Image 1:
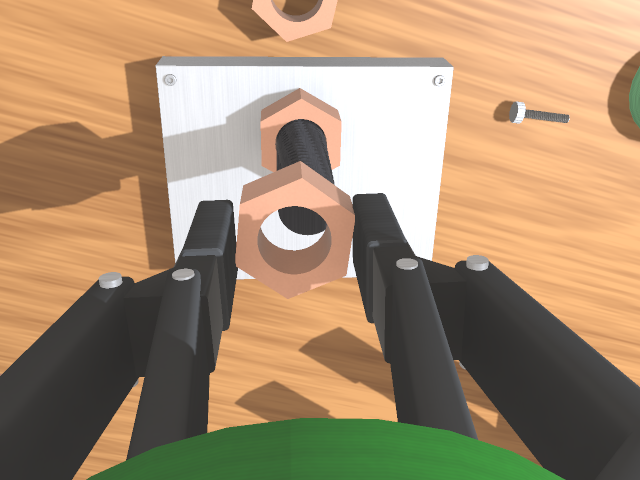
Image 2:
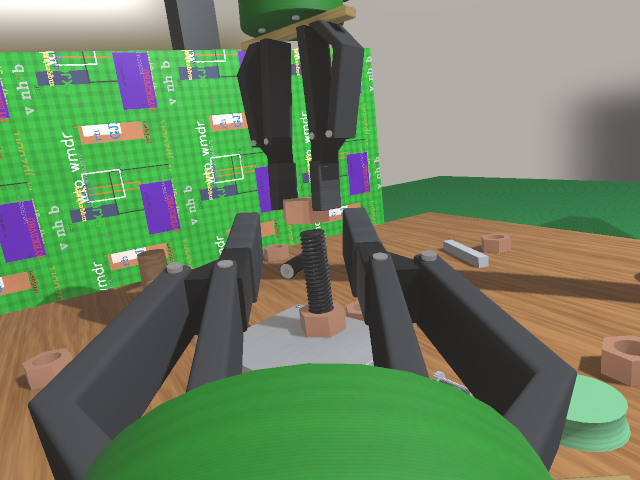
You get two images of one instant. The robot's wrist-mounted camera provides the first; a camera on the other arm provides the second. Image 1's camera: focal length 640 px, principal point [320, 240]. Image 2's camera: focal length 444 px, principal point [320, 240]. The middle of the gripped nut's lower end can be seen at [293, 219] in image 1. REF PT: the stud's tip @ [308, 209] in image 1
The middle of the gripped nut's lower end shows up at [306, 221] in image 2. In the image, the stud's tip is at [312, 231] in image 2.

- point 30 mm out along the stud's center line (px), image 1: [313, 254]
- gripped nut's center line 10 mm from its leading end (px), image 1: [294, 231]
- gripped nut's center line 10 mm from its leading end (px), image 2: [305, 208]
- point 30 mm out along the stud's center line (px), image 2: [307, 192]
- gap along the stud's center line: 7.8 mm
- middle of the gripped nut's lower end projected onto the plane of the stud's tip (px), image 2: [307, 231]
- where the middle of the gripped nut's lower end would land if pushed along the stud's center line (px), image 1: [293, 208]

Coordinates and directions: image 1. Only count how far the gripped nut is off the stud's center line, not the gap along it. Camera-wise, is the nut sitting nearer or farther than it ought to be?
nearer

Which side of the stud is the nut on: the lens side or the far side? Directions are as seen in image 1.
the lens side

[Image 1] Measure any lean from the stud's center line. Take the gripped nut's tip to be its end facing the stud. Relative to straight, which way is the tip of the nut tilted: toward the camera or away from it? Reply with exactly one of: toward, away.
away

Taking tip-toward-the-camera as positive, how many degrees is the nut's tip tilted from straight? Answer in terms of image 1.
-5 degrees
